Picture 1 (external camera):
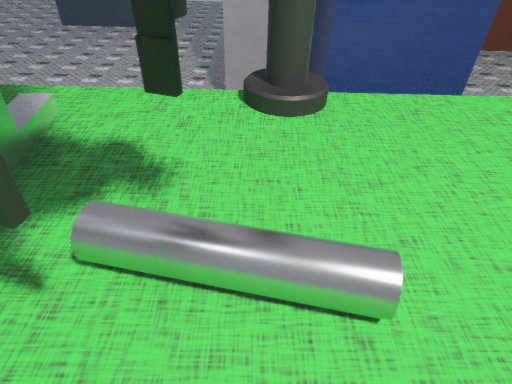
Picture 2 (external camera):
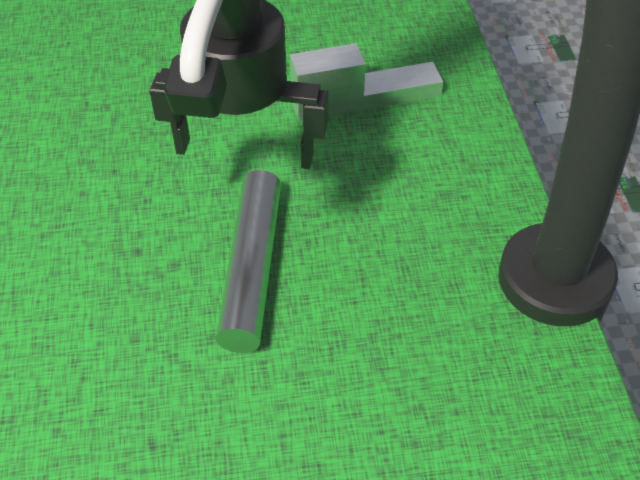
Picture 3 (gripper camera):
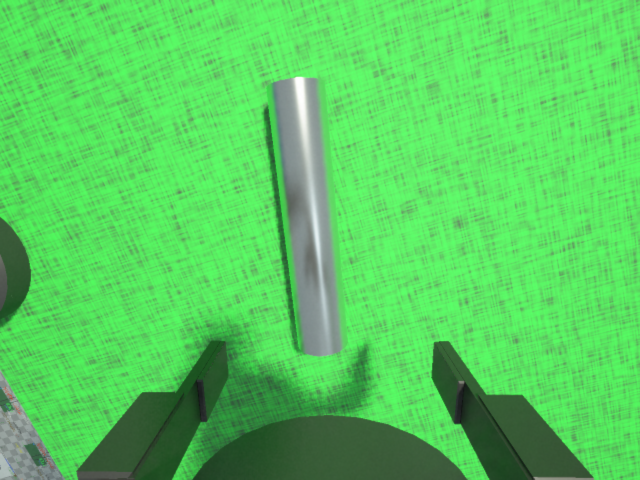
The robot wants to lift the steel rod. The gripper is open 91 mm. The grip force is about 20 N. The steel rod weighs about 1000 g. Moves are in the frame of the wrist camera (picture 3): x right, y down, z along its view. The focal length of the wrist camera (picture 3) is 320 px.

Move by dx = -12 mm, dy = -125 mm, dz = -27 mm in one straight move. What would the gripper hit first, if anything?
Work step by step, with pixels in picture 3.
Path of the gripper's tip: [329, 359] to [297, 41]
Height above the table: 81 mm to 81 mm
Nothing is in the way.
Answer: Nothing

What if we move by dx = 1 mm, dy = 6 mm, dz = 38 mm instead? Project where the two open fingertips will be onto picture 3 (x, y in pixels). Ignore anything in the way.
[249, 344] and [410, 344]

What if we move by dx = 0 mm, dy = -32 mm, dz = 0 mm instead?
[227, 288] and [432, 287]

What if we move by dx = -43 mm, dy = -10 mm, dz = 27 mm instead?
[160, 320] and [331, 320]

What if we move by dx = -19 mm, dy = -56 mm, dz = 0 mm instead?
[186, 234] and [390, 233]

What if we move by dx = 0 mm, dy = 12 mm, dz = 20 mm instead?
[239, 366] and [418, 367]

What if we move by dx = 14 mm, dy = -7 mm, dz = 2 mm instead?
[259, 340] and [461, 341]

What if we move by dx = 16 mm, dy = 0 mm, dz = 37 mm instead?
[274, 334] and [437, 334]
